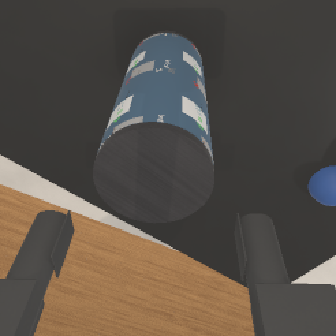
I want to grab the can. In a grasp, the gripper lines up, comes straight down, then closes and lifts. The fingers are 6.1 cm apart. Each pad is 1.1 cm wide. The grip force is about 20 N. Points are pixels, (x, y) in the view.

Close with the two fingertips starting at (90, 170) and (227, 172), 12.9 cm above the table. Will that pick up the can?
Yes.
